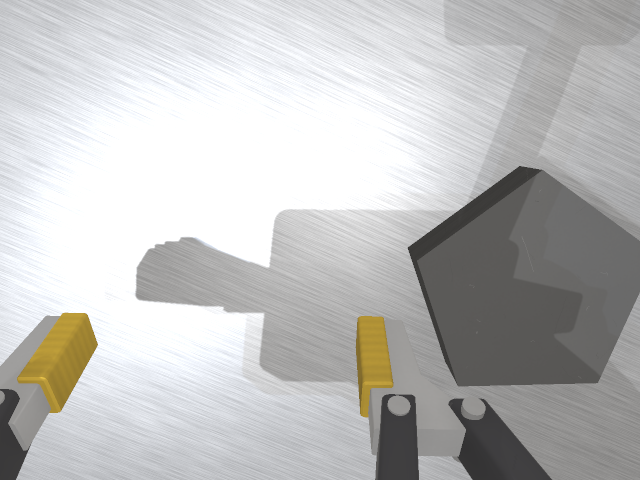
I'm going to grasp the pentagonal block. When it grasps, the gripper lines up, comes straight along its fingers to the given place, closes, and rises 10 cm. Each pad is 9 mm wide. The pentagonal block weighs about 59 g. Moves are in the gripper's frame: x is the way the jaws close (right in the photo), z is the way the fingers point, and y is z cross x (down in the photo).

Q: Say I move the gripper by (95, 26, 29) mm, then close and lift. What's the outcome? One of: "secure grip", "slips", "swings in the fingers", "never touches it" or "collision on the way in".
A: secure grip

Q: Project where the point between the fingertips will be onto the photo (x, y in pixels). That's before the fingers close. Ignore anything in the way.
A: (527, 330)

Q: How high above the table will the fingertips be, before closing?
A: 11 mm

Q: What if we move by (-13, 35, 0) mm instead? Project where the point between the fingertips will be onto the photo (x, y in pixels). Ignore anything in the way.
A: (193, 414)
